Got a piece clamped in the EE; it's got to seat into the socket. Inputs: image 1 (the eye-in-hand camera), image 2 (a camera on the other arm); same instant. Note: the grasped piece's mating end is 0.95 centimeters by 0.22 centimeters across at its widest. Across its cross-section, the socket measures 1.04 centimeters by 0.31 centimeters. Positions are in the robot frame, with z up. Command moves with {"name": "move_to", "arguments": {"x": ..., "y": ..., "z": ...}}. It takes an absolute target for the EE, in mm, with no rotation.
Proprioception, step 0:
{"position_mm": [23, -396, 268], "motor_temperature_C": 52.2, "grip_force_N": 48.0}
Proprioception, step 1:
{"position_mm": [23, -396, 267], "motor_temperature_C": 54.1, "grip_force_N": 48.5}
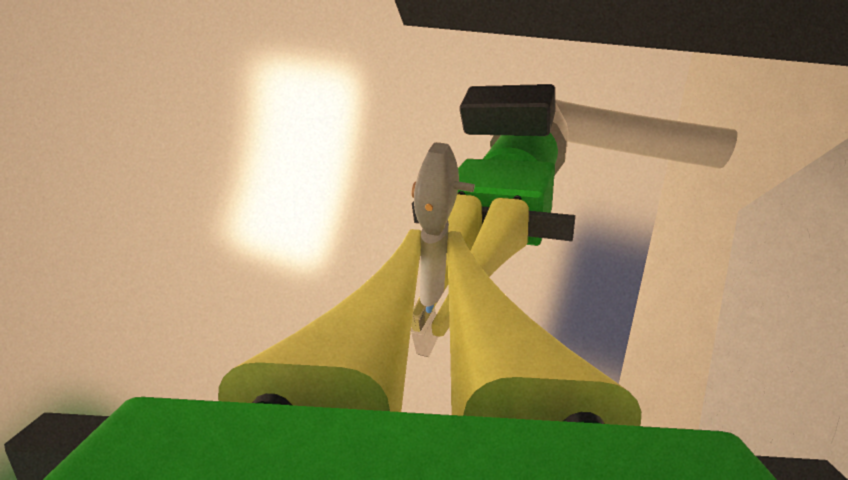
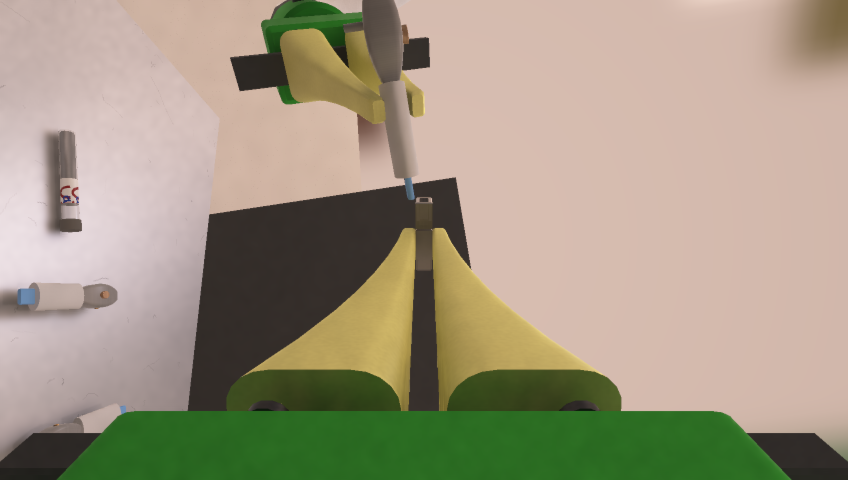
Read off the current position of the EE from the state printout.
[23, -396, 267]

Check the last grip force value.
48.5 N

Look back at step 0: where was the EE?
[23, -396, 268]

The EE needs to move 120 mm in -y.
{"name": "move_to", "arguments": {"x": 23, "y": -516, "z": 267}}
